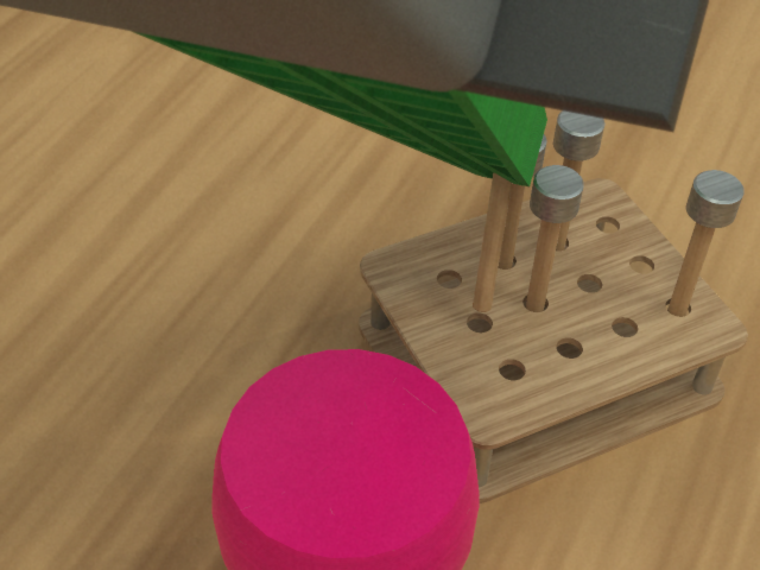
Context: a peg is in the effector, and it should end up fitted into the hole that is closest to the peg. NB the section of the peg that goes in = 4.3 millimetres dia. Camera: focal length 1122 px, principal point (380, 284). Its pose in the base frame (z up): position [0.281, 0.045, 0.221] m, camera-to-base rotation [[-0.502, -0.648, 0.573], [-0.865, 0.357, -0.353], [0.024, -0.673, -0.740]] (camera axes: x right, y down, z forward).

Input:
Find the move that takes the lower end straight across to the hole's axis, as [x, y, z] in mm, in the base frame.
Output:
[0.0, 0.0, 0.0]
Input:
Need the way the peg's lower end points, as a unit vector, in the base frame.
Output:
[-0.24, 0.22, -0.95]
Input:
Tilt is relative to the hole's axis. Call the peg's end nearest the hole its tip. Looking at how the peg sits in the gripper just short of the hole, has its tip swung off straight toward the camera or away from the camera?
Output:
Its tip has swung 19° toward the camera.
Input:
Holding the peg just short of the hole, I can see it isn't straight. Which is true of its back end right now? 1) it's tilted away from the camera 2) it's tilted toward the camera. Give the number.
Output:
1
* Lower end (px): (481, 307)
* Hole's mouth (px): (479, 322)
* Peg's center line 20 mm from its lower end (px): (494, 229)
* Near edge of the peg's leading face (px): (481, 312)
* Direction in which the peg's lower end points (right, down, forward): [-0.09, 0.87, 0.49]
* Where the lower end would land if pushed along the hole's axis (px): (479, 322)
